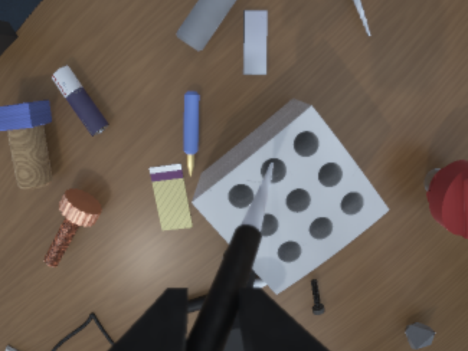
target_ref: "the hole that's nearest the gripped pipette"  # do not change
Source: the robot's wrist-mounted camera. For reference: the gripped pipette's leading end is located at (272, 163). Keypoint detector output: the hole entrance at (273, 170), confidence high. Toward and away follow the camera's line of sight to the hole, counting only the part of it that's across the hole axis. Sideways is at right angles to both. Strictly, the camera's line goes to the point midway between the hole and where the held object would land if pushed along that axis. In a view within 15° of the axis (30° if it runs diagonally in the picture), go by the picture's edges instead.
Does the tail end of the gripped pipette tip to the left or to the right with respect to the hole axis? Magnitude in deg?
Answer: Left, 19°

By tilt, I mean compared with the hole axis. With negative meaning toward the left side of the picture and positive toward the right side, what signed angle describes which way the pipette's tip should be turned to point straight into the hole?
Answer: -19°

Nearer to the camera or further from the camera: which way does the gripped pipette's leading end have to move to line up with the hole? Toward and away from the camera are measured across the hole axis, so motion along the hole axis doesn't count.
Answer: Further

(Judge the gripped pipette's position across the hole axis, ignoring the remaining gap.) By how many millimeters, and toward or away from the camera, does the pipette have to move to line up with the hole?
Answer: 4.7 mm away from the camera.

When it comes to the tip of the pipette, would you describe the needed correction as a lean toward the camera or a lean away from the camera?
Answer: Away

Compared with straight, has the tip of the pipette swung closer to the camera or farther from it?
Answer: closer

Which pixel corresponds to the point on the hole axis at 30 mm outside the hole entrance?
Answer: (280, 188)

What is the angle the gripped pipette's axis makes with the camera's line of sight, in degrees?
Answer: 29°

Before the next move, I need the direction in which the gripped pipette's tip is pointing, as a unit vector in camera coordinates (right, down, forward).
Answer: [0.33, -0.33, 0.89]

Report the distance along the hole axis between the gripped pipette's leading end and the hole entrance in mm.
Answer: Hard to tell from this far: roughly 1 to 21 mm. A closer look would settle it.

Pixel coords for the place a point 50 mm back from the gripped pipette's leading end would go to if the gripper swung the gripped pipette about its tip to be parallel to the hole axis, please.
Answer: (286, 196)

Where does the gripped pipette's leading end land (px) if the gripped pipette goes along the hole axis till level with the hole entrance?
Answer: (271, 162)

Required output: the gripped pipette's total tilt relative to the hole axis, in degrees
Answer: 20°
